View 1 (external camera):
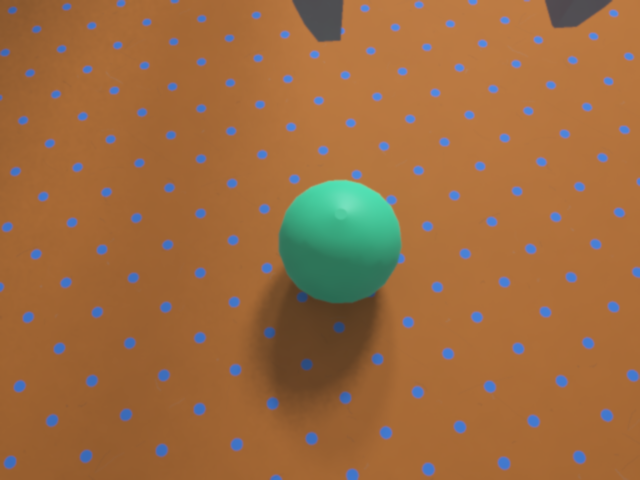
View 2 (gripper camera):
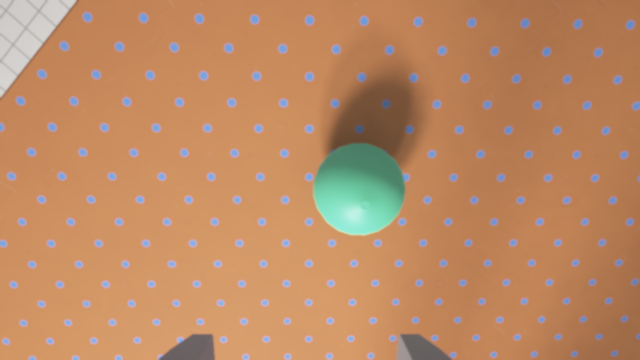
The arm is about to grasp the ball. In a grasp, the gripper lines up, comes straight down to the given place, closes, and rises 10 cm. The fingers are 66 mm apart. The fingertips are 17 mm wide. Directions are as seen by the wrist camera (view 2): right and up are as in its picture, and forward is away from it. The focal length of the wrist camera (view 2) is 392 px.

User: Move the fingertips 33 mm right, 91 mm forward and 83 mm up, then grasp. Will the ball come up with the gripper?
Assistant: No

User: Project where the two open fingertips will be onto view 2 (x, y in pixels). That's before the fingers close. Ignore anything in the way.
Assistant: [312, 143] and [422, 145]
